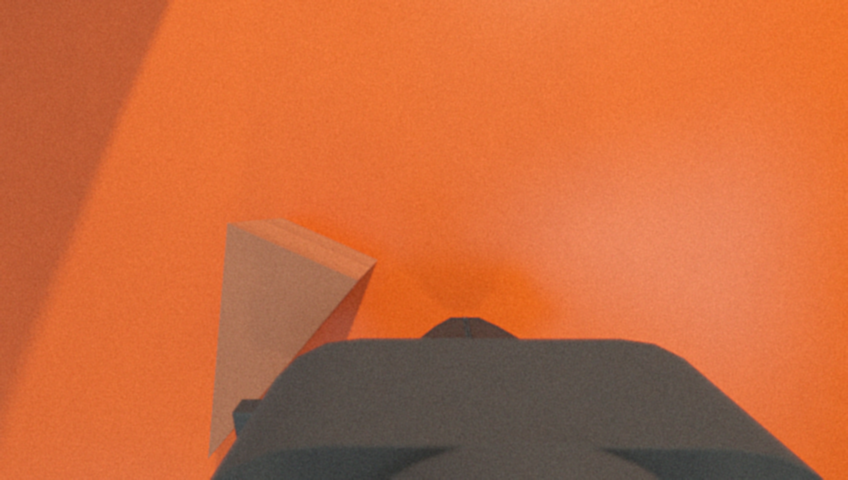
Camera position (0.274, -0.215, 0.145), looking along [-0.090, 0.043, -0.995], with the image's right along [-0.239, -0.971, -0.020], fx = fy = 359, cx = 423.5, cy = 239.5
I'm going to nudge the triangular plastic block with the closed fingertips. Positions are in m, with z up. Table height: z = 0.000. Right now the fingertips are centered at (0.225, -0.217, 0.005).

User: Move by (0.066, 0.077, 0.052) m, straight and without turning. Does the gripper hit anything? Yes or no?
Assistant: Yes
